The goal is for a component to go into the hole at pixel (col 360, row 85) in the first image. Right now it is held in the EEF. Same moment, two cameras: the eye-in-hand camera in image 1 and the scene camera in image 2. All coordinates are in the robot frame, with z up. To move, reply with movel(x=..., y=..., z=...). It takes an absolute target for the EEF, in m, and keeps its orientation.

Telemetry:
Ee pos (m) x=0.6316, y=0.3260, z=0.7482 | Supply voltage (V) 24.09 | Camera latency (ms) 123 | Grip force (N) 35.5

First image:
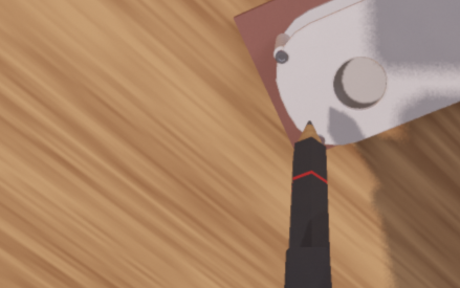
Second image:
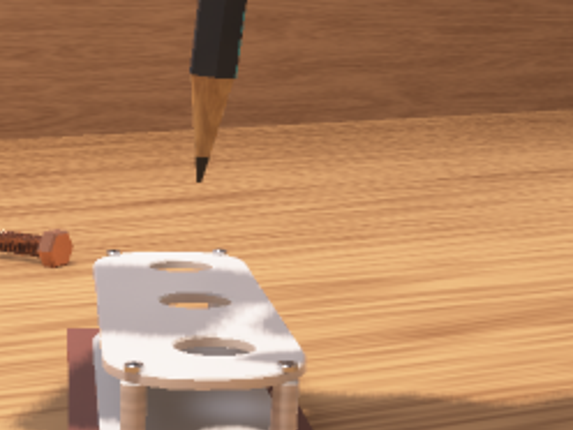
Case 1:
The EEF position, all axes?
x=0.6316, y=0.3260, z=0.7482
